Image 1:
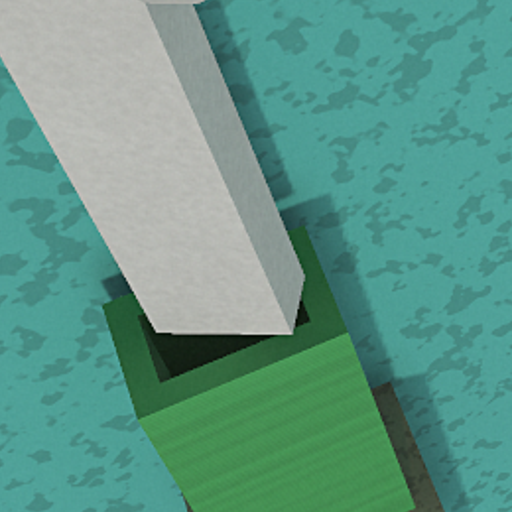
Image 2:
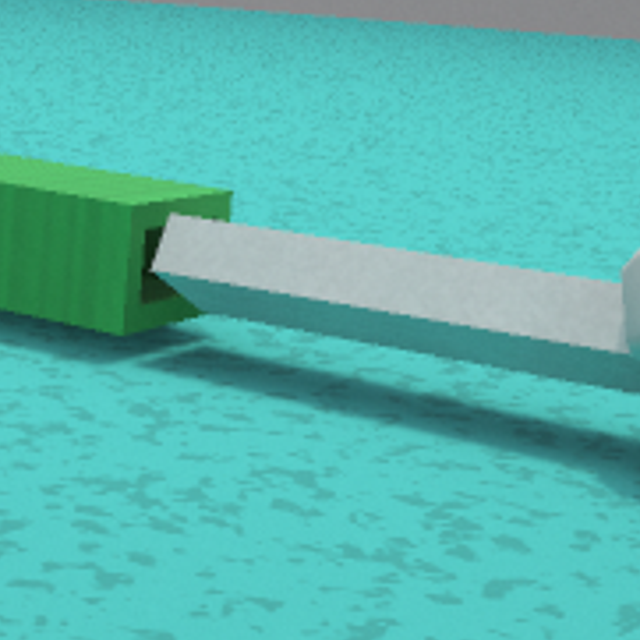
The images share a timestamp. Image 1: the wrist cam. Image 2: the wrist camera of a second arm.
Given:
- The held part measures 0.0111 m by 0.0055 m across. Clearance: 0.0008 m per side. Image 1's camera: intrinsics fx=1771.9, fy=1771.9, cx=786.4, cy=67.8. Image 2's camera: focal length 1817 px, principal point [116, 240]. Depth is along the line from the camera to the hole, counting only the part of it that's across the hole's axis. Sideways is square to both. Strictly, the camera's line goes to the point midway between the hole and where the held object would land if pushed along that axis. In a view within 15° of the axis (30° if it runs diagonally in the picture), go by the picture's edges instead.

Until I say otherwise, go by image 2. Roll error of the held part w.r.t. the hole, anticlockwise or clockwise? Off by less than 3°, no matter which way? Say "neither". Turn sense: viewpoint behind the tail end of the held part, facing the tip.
clockwise
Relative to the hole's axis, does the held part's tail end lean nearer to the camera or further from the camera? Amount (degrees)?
further, 0.1°
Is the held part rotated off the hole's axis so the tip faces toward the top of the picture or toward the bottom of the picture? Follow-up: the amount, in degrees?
down, 0.9°
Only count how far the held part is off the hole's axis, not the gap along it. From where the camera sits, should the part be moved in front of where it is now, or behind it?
behind
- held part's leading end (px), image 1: [231, 304]
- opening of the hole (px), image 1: [224, 318]
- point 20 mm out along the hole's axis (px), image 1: [156, 179]
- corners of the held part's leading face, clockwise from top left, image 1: [172, 274], [304, 276], [292, 334], [156, 333]
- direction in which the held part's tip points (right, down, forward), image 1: [0.00, 0.61, 0.79]
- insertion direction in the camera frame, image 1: [0.00, 0.63, 0.78]
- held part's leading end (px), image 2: [187, 264]
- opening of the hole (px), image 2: [179, 260]
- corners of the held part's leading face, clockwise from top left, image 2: [170, 213], [221, 258], [204, 312], [151, 269]
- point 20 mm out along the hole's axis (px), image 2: [372, 297]
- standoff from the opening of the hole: 2 mm
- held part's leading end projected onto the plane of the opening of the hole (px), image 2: [173, 261]
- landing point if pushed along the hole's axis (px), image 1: [236, 313]
